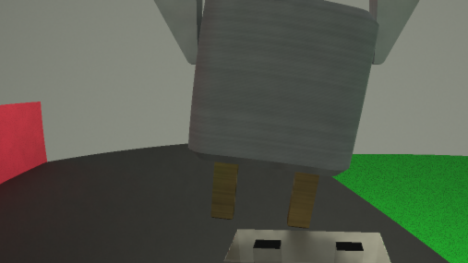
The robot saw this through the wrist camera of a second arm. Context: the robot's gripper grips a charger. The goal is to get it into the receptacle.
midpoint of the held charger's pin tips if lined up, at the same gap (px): [308, 236]

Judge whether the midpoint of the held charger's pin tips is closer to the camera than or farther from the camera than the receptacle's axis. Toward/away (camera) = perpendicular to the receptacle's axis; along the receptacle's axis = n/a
farther

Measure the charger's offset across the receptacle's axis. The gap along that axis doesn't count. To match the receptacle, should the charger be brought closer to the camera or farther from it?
Closer
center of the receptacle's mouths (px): [308, 245]

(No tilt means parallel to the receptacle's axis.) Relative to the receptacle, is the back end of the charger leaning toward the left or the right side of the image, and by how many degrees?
Toward the right side, 8.9 degrees

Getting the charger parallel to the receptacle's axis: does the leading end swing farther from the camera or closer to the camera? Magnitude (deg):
closer, 0.6 degrees
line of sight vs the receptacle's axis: 60.7 degrees
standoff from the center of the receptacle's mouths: 3 mm

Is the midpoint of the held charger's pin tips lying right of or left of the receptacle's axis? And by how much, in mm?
left, 13 mm

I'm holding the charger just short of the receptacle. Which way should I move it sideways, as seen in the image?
Right.

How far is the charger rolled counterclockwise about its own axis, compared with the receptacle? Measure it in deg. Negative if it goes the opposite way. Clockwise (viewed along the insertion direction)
6.4

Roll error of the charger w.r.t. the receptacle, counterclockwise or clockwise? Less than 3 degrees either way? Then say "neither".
counterclockwise
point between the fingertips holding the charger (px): [286, 60]
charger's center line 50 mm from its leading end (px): [286, 42]
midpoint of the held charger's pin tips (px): [260, 220]
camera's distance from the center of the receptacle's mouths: 8.9 cm
